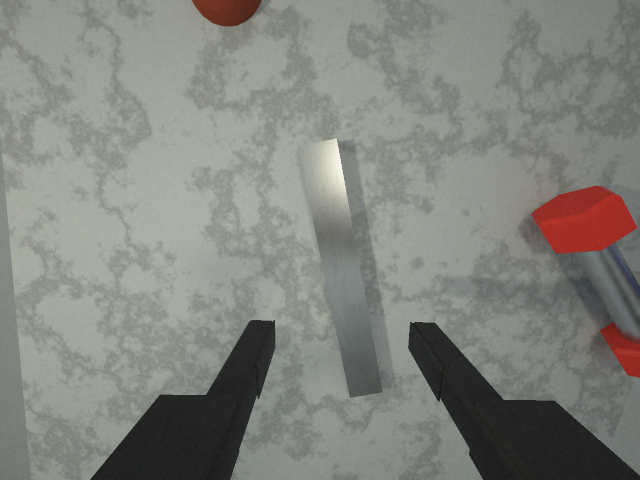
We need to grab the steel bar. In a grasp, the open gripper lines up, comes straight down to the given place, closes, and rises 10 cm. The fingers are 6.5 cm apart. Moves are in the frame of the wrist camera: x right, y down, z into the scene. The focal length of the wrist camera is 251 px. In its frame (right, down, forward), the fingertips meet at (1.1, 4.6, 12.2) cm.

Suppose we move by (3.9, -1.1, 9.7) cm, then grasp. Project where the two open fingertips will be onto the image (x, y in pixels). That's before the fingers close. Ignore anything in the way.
(339, 279) and (414, 279)

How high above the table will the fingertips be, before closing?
0.7 cm

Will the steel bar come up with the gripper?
No

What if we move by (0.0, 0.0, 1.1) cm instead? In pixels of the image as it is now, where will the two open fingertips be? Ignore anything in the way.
(279, 325) and (401, 327)

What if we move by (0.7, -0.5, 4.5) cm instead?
(297, 300) and (395, 301)
